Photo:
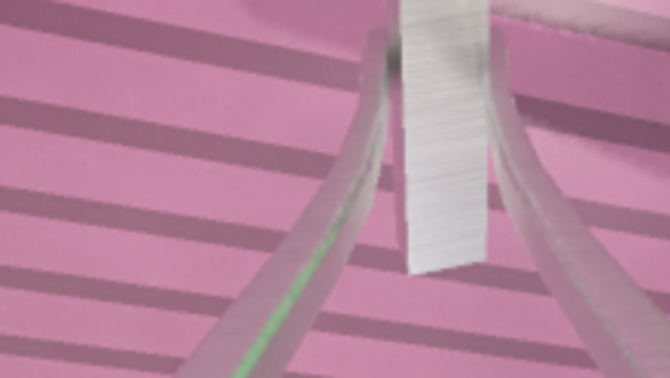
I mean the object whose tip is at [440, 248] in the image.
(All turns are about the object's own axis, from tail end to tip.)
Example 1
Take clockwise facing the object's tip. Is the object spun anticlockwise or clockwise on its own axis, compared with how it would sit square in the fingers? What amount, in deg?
clockwise, 14°
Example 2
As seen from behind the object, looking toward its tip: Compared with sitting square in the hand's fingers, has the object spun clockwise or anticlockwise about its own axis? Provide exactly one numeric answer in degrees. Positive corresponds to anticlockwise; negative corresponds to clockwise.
14
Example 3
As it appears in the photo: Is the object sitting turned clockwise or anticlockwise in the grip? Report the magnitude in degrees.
anticlockwise, 14°
